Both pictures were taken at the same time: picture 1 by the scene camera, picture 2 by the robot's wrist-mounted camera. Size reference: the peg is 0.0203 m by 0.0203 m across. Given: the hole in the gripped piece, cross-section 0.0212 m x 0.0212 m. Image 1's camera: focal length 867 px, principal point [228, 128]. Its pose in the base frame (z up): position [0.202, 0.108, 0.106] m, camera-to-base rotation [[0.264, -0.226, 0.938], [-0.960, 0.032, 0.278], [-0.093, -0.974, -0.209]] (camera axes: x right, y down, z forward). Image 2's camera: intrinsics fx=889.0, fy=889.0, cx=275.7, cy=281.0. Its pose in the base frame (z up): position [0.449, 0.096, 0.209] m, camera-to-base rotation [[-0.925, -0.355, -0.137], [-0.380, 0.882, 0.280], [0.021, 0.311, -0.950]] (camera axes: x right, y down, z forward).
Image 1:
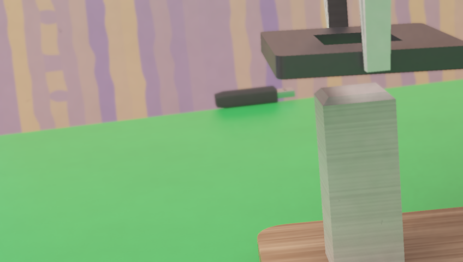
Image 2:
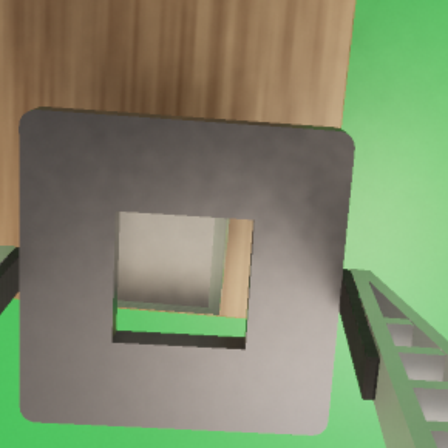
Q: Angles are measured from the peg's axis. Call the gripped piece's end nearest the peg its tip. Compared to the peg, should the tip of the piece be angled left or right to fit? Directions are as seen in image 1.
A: Right.
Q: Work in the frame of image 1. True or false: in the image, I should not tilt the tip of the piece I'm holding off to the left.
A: True
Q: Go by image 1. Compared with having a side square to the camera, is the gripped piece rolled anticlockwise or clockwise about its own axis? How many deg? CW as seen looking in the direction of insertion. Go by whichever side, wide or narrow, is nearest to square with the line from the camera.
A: anticlockwise, 11 deg
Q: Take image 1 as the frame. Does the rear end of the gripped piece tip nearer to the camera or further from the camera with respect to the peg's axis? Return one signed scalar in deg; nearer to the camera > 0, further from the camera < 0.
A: +1
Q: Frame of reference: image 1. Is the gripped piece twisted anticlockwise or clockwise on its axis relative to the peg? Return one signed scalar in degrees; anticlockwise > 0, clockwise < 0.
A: +1
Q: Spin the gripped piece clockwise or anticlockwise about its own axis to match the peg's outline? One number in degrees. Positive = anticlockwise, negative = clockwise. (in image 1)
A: -1
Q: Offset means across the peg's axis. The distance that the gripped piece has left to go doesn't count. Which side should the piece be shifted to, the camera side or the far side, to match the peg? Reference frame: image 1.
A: The far side, 3.8 mm.
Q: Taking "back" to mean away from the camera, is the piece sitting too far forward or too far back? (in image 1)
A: too far forward
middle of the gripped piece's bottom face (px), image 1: [356, 59]
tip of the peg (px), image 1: [352, 89]
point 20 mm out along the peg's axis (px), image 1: [348, 19]
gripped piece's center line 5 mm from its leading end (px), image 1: [356, 41]
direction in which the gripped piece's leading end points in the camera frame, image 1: [0.05, 0.97, 0.23]
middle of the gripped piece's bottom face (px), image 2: [184, 272]
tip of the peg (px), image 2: [164, 259]
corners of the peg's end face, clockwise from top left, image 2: [118, 209], [214, 217], [208, 307], [115, 300]
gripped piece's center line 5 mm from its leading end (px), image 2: [182, 280]
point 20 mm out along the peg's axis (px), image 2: [151, 297]
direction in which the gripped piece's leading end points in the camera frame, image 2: [-0.05, -0.27, 0.96]
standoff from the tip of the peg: 9.2 mm
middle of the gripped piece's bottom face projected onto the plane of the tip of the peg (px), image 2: [188, 256]
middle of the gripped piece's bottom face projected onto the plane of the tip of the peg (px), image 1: [358, 91]
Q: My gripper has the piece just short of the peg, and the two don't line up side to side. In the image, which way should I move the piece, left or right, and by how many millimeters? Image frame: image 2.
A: Left, 3.7 mm
